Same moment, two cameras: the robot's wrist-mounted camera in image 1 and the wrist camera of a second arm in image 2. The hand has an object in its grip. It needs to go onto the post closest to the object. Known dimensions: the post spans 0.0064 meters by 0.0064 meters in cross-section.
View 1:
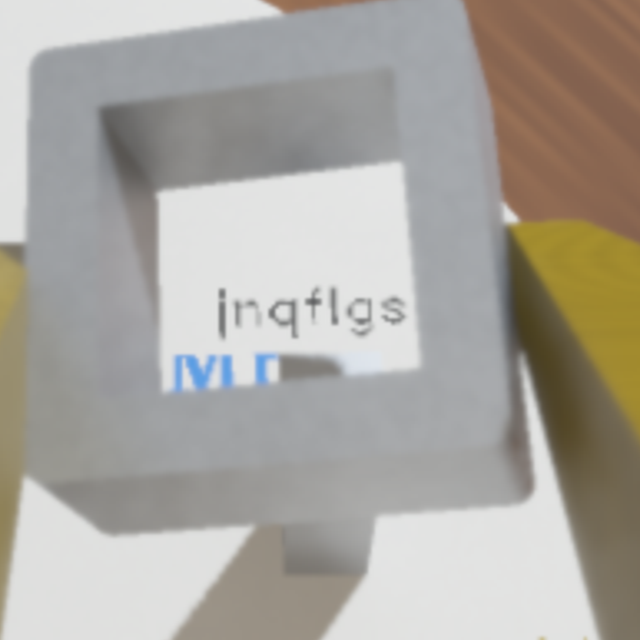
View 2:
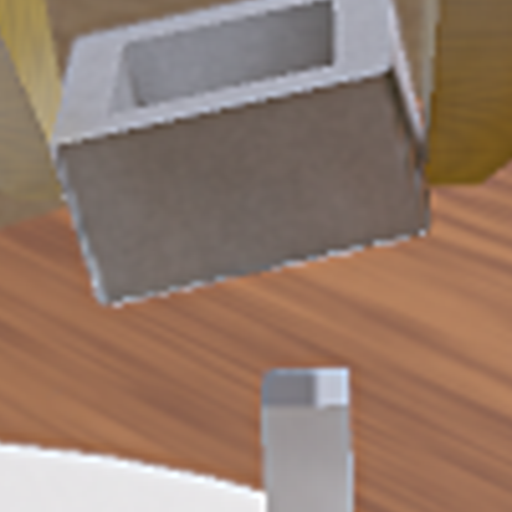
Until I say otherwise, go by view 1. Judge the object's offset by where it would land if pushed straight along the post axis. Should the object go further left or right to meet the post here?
right

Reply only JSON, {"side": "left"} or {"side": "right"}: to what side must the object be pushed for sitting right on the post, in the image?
{"side": "right"}

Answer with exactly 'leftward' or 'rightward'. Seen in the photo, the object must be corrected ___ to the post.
rightward

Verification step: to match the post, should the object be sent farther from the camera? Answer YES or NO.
NO

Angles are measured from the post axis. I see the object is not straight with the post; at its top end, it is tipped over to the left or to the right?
It is tipped to the left.
